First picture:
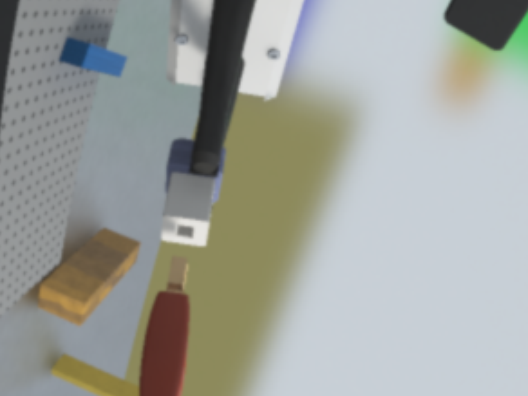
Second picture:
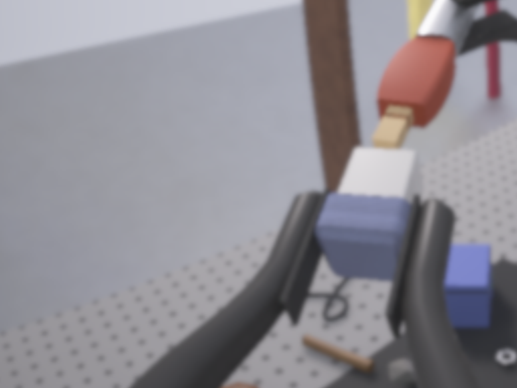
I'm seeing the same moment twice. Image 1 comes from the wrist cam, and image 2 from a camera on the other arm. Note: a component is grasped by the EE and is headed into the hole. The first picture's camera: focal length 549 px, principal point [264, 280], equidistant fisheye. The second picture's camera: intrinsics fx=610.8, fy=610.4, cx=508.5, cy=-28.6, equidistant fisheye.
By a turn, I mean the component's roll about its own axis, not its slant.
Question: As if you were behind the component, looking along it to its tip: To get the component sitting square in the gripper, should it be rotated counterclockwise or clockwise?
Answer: counterclockwise
